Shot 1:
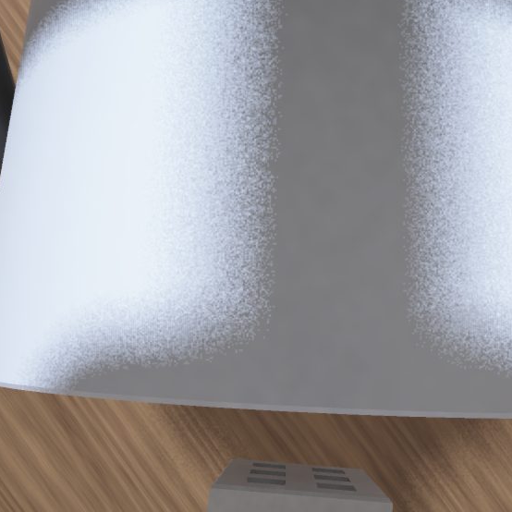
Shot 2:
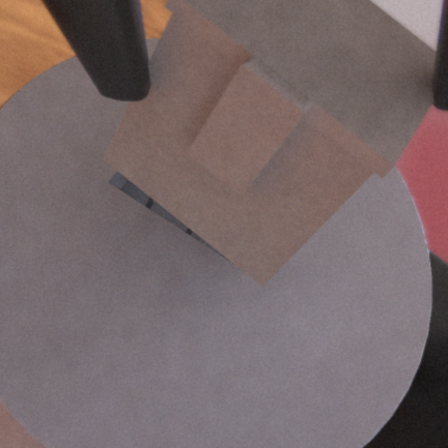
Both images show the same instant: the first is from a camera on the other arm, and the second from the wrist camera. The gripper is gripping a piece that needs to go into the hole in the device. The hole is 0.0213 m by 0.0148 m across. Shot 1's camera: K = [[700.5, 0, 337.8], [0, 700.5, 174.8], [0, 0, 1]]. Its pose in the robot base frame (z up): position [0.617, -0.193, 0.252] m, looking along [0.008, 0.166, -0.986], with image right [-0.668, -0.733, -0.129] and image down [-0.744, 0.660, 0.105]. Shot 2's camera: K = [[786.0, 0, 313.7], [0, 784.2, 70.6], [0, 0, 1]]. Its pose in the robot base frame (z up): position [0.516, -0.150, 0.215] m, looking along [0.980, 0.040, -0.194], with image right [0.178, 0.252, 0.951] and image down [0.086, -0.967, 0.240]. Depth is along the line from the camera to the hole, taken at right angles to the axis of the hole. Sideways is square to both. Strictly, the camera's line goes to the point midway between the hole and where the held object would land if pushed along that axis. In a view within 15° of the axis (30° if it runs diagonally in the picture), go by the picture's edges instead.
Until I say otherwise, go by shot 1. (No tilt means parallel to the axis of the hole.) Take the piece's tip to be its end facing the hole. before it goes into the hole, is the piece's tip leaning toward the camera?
no

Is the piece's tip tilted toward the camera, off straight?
No.

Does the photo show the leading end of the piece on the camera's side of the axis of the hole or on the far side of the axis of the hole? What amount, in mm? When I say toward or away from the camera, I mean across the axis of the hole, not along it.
camera's side, 0.4 mm

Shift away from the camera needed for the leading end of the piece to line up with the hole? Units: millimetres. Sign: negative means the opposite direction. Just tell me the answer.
0.4

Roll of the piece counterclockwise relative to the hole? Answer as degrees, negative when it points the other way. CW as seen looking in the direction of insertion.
-5

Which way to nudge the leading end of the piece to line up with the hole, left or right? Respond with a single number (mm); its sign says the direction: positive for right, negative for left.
-4.3

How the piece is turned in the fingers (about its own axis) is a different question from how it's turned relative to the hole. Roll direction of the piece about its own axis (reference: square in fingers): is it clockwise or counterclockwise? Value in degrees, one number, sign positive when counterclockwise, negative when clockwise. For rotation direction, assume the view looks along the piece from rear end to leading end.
-27

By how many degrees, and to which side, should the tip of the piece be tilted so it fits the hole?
2° to the left

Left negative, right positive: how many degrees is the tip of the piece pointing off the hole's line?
2°

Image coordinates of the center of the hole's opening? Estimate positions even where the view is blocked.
(260, 382)

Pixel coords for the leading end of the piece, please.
(299, 475)

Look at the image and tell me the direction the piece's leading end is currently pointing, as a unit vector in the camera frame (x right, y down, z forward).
[0.08, -0.95, 0.29]

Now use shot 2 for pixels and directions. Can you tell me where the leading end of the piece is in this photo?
(219, 179)

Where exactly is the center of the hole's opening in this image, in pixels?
(217, 187)

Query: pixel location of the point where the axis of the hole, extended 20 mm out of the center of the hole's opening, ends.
(272, 93)

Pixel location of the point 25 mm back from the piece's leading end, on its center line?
(317, 40)

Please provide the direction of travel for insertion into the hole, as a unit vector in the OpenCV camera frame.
[-0.37, 0.59, 0.72]

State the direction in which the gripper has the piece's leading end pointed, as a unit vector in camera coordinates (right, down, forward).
[-0.43, 0.58, 0.69]

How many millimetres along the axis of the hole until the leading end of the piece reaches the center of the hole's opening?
8.1 mm

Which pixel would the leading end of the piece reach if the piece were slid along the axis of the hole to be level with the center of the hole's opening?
(199, 213)

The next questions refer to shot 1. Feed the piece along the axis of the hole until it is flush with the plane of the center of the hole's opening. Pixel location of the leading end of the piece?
(305, 385)
